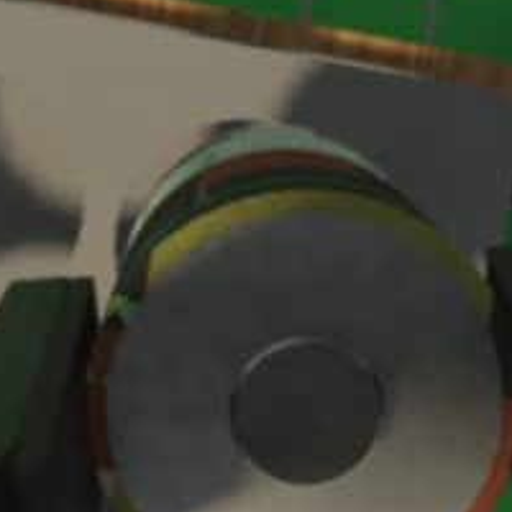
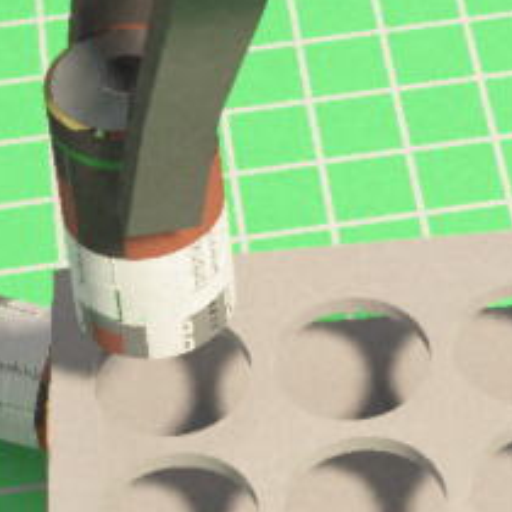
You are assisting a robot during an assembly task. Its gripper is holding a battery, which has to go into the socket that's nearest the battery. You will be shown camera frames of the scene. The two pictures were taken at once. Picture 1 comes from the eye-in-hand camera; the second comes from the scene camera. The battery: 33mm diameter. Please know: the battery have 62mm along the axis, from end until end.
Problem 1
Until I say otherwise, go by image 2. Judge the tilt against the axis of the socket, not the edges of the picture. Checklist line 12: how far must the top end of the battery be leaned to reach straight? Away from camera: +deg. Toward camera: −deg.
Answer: -2.2°

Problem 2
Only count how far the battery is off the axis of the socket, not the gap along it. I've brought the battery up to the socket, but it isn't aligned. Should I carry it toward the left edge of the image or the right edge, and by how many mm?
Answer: The right edge, 1.2 mm

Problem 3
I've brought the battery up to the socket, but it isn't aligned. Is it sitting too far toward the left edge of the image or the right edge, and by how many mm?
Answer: The left edge, 1.2 mm

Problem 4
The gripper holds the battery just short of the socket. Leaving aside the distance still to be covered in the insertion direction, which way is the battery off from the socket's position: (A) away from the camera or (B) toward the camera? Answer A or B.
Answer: A

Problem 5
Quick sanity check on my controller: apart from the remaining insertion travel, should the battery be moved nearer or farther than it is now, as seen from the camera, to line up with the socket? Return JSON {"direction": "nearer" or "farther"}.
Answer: {"direction": "nearer"}

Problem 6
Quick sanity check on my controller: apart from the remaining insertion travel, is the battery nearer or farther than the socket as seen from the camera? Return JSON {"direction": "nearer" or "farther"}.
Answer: {"direction": "farther"}
